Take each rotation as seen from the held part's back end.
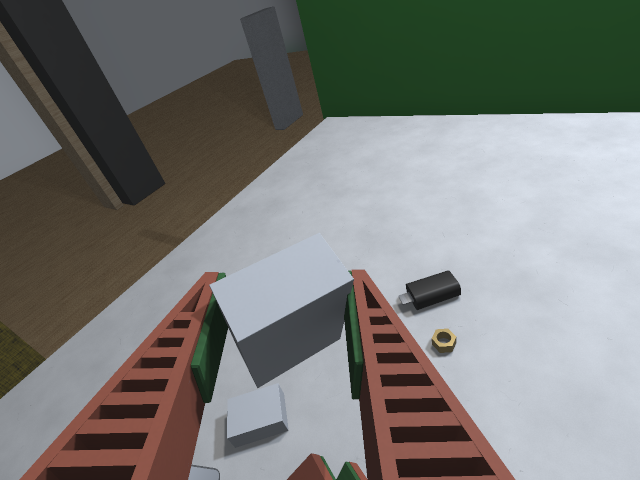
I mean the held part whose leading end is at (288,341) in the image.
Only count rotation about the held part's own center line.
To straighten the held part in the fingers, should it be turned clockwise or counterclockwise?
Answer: Clockwise
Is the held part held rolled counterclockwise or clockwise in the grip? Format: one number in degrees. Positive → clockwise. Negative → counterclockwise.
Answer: -30
